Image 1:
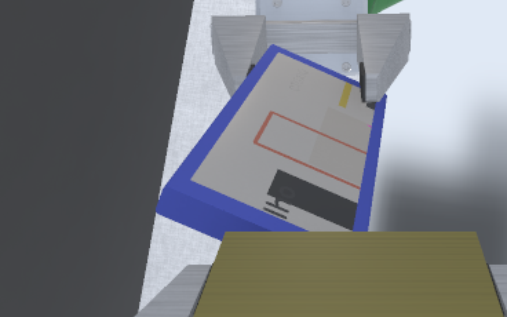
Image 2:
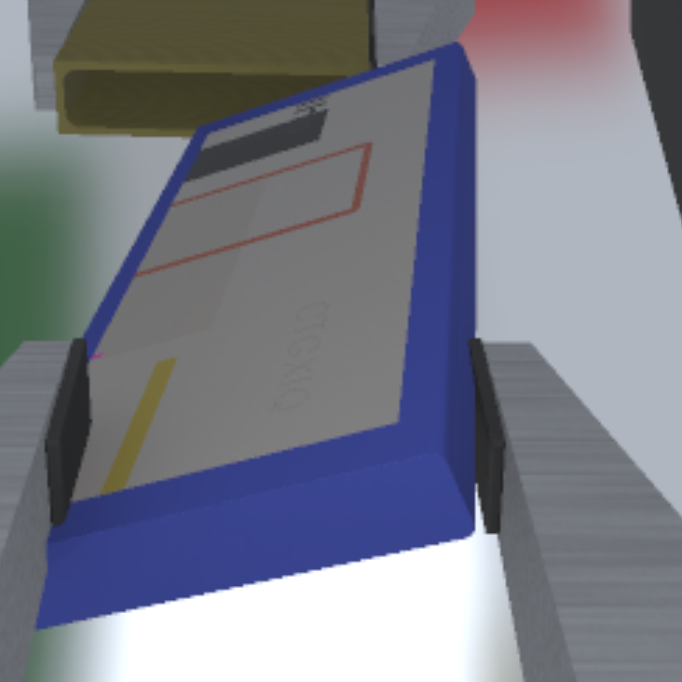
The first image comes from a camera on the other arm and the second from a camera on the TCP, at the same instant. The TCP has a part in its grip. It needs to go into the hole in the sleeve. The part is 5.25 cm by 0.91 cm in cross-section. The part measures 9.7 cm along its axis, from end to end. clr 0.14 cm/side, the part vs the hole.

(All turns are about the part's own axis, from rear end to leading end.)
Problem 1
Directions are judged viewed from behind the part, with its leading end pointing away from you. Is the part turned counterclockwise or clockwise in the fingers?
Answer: Counterclockwise
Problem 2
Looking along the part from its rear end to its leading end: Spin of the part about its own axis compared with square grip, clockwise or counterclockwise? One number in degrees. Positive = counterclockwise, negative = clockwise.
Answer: +23
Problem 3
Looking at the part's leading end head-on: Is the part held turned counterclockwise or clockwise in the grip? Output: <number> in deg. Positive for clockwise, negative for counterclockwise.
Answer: +23
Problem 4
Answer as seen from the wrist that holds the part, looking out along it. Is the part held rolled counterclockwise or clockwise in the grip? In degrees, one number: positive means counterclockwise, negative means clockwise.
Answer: +23
